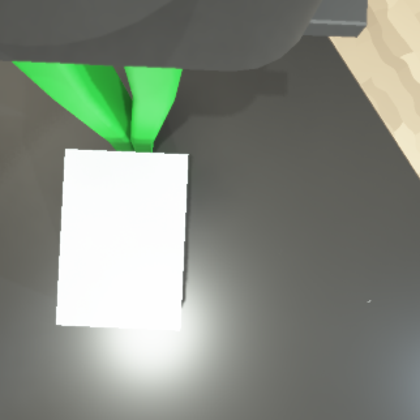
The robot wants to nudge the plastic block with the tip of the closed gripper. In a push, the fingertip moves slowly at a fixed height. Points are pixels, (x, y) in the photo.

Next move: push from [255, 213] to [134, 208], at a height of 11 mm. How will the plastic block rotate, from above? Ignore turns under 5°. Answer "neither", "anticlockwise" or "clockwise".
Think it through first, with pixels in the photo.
In the photo, it goes mostly left.
The center of mass is at [129, 241].
The push's line passes above the center of mass.
Pushing left, above the center of mass, turns it counterclockwise.
Answer: anticlockwise
